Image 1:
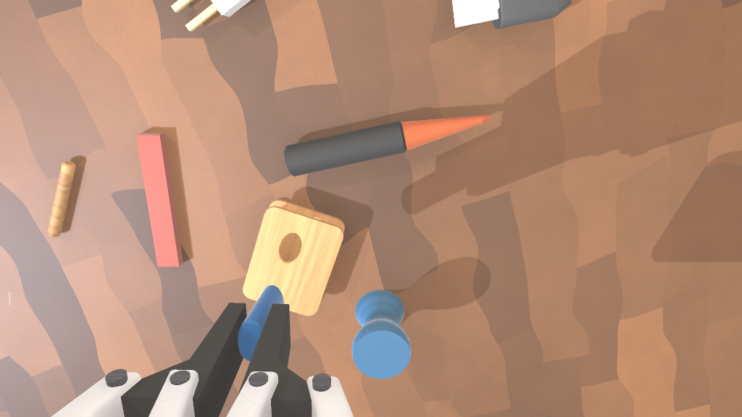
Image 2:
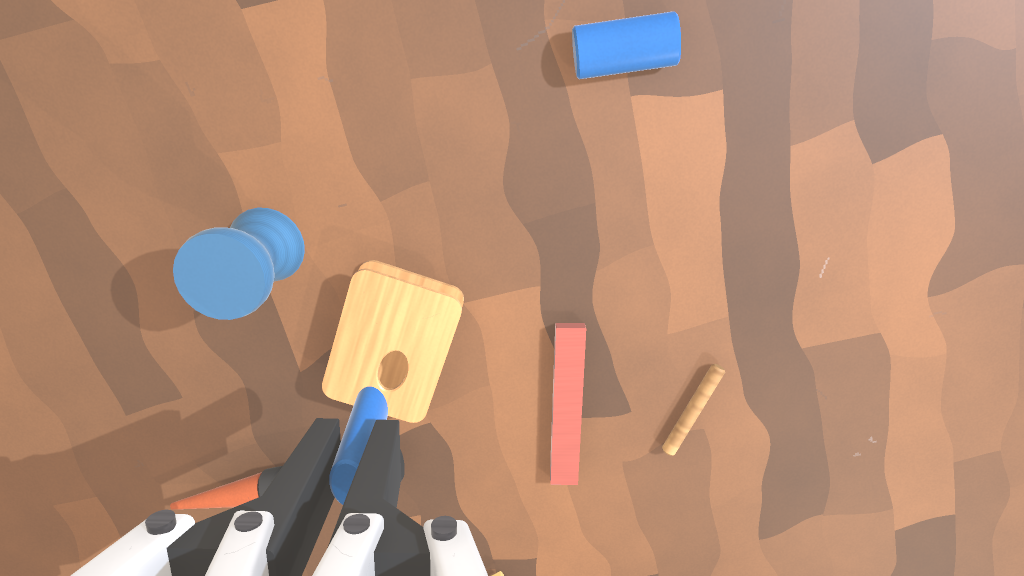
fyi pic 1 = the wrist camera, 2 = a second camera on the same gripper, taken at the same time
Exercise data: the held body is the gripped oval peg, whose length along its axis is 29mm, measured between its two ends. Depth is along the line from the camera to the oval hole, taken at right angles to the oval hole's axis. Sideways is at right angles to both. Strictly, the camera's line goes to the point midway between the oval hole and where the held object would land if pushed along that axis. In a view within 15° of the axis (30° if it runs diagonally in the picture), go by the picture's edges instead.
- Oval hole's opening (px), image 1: (290, 248)
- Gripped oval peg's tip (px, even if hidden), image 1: (272, 302)
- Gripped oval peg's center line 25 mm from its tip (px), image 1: (254, 336)
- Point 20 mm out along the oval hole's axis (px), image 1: (281, 269)
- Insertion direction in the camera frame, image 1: [0.00, -0.33, 0.94]
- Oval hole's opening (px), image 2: (392, 371)
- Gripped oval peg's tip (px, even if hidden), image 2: (372, 407)
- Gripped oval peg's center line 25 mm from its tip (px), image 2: (351, 474)
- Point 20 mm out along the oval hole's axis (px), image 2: (379, 403)
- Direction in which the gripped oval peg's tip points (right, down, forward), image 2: [-0.02, -0.43, 0.90]
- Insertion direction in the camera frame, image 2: [0.00, -0.33, 0.94]
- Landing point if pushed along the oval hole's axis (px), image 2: (394, 352)
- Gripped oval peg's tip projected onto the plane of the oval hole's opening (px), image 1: (288, 261)
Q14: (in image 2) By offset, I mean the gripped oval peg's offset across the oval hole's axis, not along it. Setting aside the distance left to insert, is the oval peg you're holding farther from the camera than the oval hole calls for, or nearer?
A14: Nearer
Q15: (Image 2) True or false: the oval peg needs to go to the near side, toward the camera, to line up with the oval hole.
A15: False
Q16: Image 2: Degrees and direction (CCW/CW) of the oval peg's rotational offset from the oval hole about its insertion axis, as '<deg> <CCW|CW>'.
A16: 18 CCW
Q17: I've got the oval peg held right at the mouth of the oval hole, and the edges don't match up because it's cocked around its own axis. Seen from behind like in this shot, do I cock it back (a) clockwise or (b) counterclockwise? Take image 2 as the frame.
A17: a
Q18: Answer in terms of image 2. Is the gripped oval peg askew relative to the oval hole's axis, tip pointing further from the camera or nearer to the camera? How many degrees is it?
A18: Nearer, 6 degrees
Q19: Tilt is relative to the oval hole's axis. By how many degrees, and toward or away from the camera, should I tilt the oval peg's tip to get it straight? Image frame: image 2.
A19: 6 degrees, away from the camera.
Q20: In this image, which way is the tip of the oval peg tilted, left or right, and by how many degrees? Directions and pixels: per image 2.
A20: Left, 4 degrees
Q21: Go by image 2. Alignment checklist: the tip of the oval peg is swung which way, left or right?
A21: left
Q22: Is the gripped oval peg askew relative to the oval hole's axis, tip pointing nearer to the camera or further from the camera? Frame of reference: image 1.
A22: Further
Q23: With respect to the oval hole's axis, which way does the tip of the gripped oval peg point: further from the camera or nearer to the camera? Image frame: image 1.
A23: Further
